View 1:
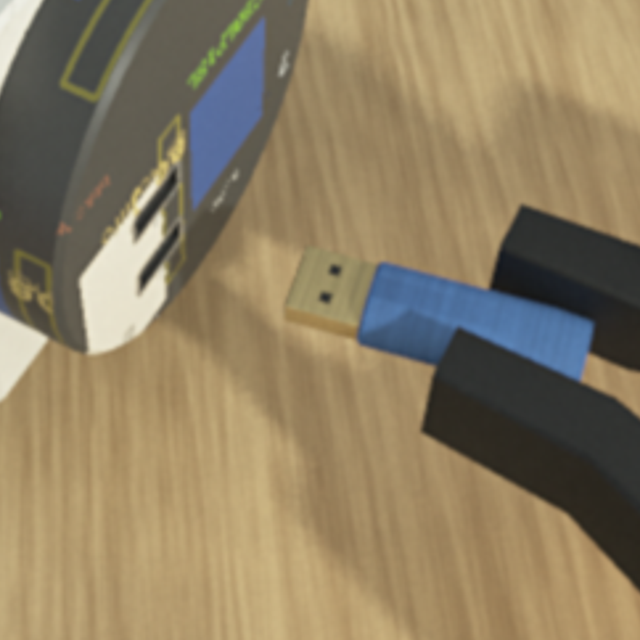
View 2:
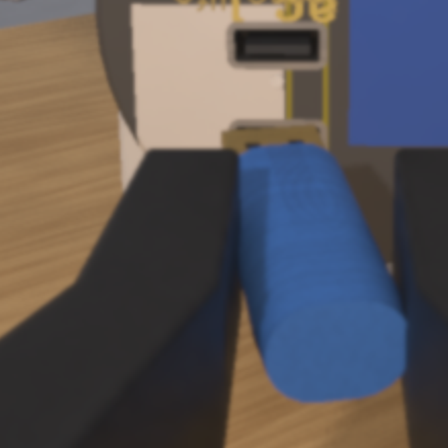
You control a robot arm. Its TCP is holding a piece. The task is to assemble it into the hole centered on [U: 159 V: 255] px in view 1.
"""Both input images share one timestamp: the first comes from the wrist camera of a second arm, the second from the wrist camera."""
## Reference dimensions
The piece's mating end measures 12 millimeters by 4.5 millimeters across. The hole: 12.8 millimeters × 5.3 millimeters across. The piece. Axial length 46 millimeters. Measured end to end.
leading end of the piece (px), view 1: [294, 282]
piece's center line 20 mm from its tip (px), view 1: [418, 316]
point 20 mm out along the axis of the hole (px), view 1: [264, 306]
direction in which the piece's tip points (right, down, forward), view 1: [-0.96, -0.25, 0.16]
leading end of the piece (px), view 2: [268, 143]
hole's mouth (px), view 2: [277, 142]
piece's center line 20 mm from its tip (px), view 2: [292, 215]
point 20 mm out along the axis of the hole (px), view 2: [270, 203]
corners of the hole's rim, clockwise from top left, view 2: [235, 125], [320, 126], [320, 158], [236, 158]
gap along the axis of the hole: 25.1 mm
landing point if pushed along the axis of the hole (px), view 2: [278, 74]
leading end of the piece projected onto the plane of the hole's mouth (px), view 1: [158, 217]

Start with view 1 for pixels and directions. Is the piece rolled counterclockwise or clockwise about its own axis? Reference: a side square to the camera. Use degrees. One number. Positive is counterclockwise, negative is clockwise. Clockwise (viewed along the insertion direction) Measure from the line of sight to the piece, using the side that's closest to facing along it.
-32

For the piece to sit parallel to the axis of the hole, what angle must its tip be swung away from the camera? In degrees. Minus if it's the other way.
5

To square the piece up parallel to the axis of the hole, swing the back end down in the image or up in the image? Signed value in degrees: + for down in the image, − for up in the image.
10

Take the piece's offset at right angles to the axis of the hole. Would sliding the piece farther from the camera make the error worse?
No

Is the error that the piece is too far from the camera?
No
